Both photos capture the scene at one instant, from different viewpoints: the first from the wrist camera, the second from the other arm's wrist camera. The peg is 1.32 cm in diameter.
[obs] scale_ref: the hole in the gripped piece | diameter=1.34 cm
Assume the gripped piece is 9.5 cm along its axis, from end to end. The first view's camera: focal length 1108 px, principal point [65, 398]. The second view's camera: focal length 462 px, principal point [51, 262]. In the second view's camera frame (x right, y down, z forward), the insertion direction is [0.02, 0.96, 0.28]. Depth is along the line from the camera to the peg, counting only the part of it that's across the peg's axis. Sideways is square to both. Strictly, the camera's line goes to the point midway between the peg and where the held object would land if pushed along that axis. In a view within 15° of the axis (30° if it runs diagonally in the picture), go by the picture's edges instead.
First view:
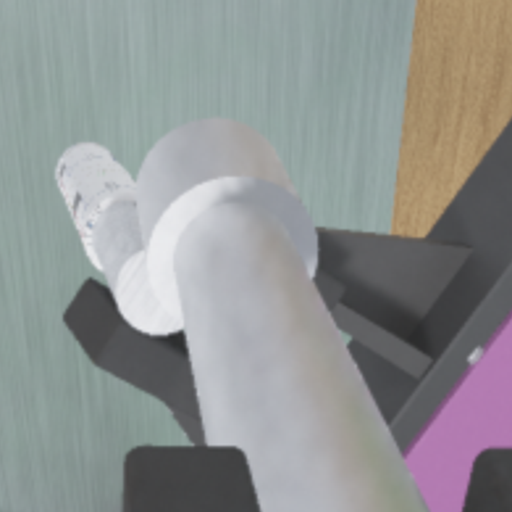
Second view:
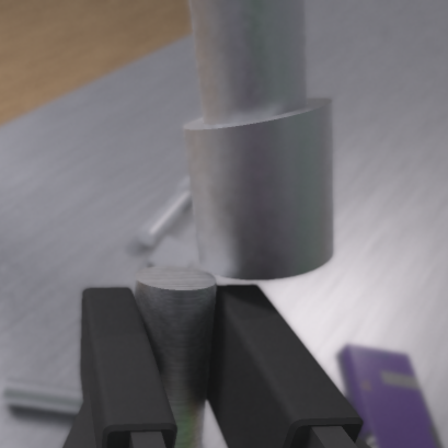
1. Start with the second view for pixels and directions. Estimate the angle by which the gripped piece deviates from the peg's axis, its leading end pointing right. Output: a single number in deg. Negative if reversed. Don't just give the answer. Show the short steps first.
Leading end at [262, 255]
30 mm back along its center line: [249, 68]
If it were straight, that would be at [284, 64]
The difference has a component of 36.2 px left
At about 7.33 px/mm, that's 36.2 / 7.33 = 4.9 mm
Its back end leans asin(4.9 / 30) = 9° that way, so its leading end points right
Answer: 9
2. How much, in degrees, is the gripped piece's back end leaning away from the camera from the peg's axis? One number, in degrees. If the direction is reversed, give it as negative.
-8
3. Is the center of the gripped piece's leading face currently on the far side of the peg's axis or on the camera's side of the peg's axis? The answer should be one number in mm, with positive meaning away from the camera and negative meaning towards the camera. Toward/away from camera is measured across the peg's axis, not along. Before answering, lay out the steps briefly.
The second view: leading end at [262, 255], peg at [174, 276]
The first view: leading end at [209, 190], peg at [160, 290]
Let g be the gap along the axis, d the offset away from the second view's camera, and s the offset to the right in the second view
s ≈ 13.5 mm
In the second view it looks 4.7 mm out along the axis: 0.95 g + 0.3 d - 0.03 s = 4.7
In the first view it looks -8.0 mm out along the axis: 0.27 g - 0.96 d - 0.04 s = -8.0
Solving: g = 2.7 mm, d = 8.5 mm
Answer: 8.5
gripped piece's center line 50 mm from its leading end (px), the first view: [268, 364]
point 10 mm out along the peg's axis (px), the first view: [171, 306]
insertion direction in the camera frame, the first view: [-0.06, -0.32, 0.95]
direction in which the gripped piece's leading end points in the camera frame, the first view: [-0.01, -0.51, 0.86]
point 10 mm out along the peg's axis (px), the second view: [178, 216]
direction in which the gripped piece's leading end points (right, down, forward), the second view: [0.22, 0.91, 0.34]
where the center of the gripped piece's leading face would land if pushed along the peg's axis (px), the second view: [260, 269]
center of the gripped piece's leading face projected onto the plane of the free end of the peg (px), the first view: [206, 188]
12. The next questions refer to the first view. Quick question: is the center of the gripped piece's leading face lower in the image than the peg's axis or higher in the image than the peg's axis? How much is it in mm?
higher, 14.7 mm
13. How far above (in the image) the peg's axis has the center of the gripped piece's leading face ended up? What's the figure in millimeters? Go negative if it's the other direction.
14.7
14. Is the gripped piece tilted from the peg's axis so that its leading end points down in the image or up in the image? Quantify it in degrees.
up, 12°
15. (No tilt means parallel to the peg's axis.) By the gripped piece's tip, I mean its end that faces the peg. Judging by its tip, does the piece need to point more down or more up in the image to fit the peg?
down
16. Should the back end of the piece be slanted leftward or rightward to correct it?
It should be slanted rightward.
